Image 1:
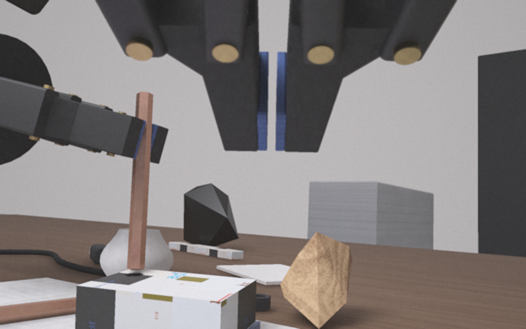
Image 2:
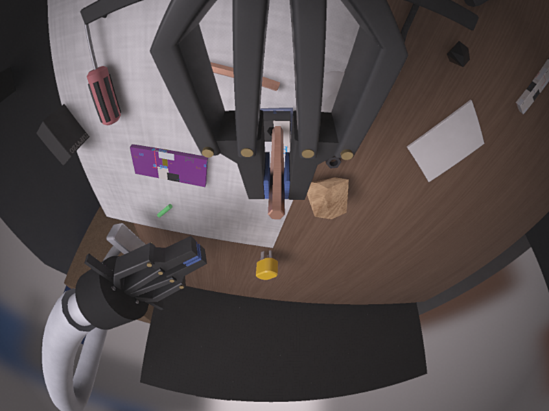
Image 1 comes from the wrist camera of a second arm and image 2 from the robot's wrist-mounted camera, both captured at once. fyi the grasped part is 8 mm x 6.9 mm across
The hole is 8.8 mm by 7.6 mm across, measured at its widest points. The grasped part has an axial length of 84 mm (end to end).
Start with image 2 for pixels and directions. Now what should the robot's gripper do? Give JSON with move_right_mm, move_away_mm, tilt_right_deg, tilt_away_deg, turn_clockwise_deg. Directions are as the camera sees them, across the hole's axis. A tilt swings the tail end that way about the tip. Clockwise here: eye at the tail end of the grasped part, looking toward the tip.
{"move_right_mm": -3.6, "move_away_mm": 2.9, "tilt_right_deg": -4, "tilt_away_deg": 3, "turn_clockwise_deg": -3}
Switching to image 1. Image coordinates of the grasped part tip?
(135, 269)
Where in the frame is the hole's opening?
(134, 274)
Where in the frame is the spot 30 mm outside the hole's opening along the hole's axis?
(136, 208)
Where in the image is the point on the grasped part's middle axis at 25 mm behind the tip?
(138, 214)
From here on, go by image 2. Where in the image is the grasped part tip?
(277, 129)
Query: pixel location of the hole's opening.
(272, 131)
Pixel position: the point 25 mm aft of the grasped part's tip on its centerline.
(277, 147)
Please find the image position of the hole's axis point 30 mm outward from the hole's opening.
(267, 153)
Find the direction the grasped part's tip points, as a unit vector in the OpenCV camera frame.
[0.02, -0.73, 0.68]
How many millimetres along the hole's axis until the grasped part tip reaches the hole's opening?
1.5 mm
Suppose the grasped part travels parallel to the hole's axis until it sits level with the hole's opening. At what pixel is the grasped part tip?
(278, 129)
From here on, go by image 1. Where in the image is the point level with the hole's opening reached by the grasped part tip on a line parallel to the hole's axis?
(135, 272)
